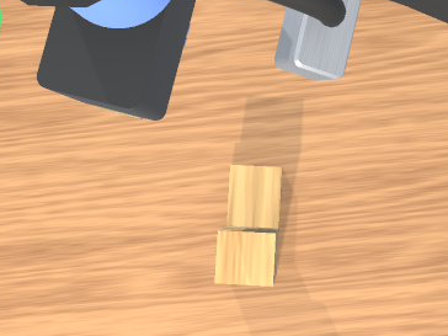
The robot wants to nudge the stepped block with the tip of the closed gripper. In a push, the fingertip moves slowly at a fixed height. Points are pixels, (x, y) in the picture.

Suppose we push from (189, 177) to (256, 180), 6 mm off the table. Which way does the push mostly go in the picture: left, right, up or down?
right

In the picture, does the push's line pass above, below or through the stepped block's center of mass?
Above it

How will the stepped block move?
It slides, and turns clockwise by about 30° (seen from above).
